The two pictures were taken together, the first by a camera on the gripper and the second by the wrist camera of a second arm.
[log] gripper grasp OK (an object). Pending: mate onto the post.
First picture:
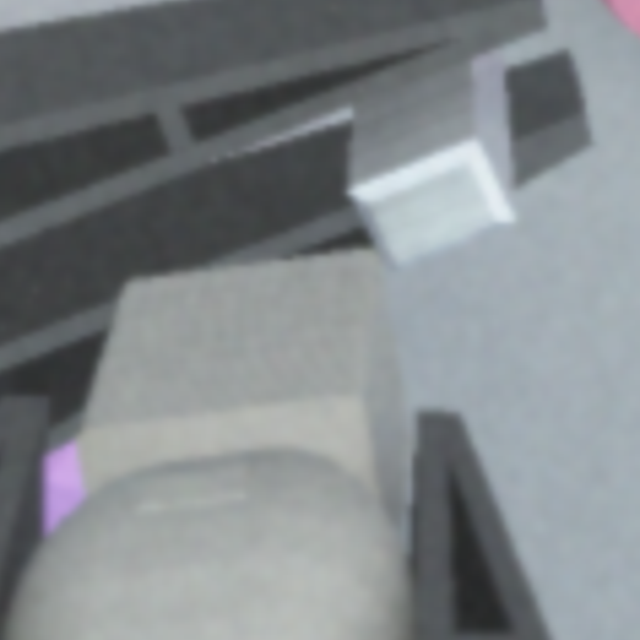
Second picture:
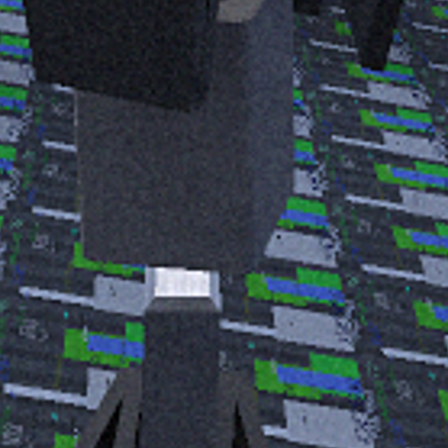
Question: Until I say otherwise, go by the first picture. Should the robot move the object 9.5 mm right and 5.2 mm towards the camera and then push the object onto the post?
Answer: Not yet. Tilt the object's back end 2 deg right and 3 deg away from the camera, pivoting on its leading end. Roll it 15 deg counterclockwise, as seen from its back end. Then make that move, and push it straight on.

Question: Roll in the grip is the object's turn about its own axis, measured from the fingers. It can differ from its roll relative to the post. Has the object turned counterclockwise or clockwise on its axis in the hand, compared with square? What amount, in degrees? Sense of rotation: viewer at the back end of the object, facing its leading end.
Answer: counterclockwise, 12 deg

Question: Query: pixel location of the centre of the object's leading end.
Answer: (268, 364)

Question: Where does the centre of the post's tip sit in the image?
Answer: (432, 213)

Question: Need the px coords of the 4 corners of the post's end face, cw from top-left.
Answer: (367, 203), (469, 162), (497, 222), (396, 263)

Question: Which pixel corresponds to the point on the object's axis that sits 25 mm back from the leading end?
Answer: (226, 580)

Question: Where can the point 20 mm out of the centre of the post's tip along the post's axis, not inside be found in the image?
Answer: (435, 370)

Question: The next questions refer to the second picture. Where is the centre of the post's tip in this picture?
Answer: (182, 276)

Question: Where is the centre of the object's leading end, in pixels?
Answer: (192, 222)

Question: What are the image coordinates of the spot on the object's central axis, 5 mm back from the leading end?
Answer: (190, 161)

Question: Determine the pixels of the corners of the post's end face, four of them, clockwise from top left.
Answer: (156, 257), (209, 258), (210, 296), (155, 296)

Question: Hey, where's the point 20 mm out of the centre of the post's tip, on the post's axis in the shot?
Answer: (190, 49)

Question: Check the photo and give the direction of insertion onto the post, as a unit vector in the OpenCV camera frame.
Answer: [-0.05, 0.96, 0.29]

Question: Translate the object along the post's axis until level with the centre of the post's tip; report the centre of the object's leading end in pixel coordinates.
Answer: (188, 342)

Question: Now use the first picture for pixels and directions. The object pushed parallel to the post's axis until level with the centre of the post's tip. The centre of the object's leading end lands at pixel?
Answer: (275, 284)

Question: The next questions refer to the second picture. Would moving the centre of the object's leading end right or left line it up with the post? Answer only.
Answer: left

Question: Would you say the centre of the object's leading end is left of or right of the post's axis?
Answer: right
